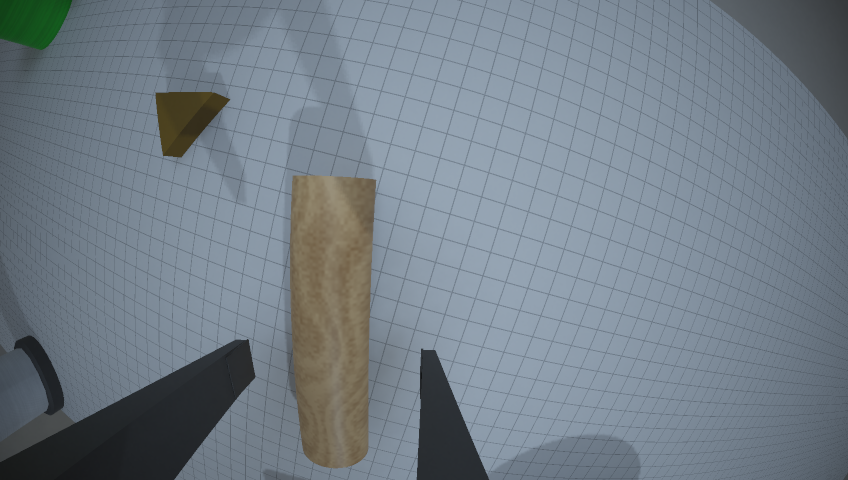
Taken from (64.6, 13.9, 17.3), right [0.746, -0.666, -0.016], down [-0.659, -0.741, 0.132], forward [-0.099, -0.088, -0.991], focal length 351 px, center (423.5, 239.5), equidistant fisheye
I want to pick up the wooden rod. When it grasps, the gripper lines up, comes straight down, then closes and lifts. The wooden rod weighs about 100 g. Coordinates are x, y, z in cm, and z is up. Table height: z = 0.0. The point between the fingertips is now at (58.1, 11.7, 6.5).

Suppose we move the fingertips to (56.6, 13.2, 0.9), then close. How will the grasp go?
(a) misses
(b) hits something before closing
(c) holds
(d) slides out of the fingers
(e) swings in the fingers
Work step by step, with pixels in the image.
Open fingertips: (265, 308) and (382, 313)
Their height above the table: 0.9 cm
Way in: clear.
The fingers overlap it by 2.9 cm from their tips.
Width at the pads: 3.8 cm
Once gripped, the pads press on it head-on.
Weight: about 100 g
Center of mass: (330, 332), 0.7 cm horizontally from the middle of where it's gripped
The pads can hold that.
Answer: c

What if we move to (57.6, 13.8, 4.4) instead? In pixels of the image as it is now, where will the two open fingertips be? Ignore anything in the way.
(235, 307) and (378, 314)

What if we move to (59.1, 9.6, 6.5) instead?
(308, 386) and (483, 390)

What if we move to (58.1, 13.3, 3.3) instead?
(260, 303) and (398, 308)

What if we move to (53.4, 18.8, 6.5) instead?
(107, 290) and (205, 301)

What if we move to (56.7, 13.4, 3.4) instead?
(240, 321) and (372, 328)

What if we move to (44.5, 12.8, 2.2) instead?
(168, 418) and (245, 437)

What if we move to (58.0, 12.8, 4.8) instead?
(252, 324) and (403, 332)
